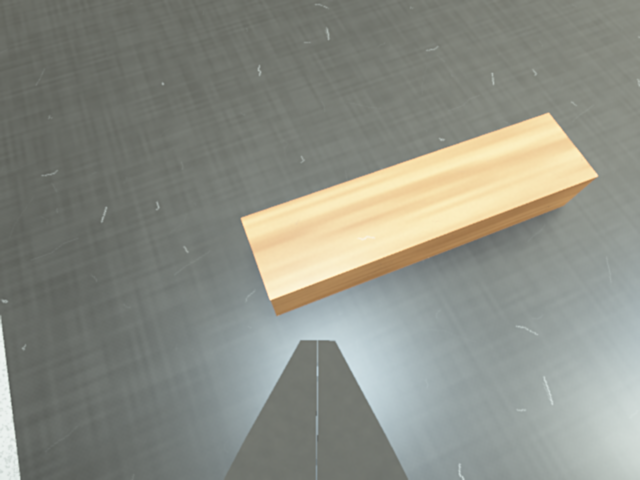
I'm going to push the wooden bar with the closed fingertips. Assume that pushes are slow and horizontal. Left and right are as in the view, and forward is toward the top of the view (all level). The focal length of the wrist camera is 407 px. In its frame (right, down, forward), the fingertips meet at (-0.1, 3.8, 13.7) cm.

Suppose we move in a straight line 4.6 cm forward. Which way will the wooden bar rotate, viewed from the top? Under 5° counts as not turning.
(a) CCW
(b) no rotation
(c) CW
c

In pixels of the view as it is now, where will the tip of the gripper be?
(318, 229)

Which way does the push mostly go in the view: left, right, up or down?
up

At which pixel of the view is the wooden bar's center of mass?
(417, 211)

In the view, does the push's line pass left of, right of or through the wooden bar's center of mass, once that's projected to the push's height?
Left of it

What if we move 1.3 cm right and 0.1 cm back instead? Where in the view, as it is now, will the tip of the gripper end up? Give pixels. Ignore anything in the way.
(357, 356)

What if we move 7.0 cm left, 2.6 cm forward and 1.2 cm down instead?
(136, 288)

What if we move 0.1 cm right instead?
(320, 353)
